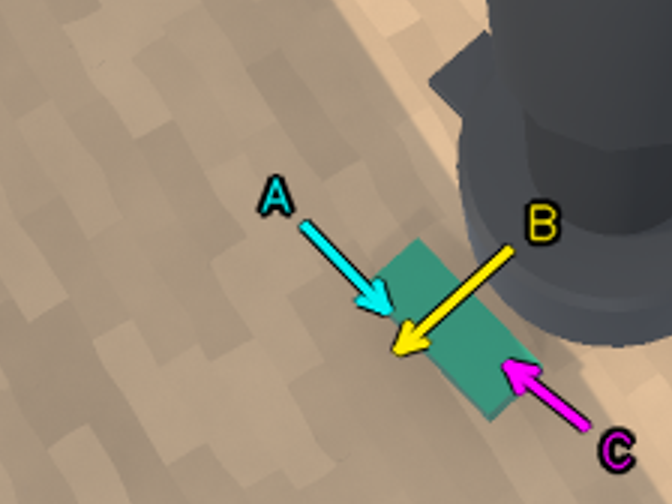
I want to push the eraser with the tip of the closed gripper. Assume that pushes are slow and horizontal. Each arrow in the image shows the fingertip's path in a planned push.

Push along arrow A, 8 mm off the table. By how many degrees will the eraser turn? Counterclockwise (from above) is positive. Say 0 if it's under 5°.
10
